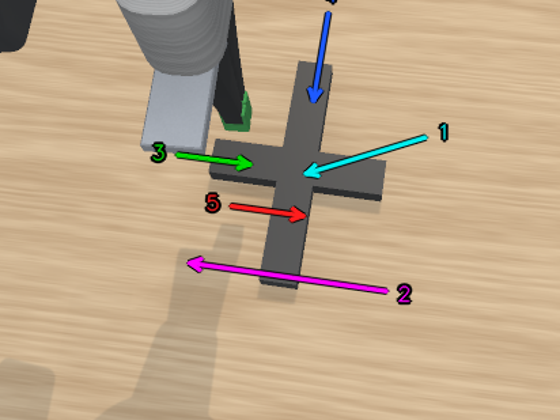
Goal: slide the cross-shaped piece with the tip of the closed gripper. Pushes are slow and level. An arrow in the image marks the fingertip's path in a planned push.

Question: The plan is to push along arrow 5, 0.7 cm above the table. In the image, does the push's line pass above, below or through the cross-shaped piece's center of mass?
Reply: Below it

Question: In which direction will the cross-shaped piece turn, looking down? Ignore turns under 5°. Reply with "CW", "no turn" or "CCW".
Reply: CCW
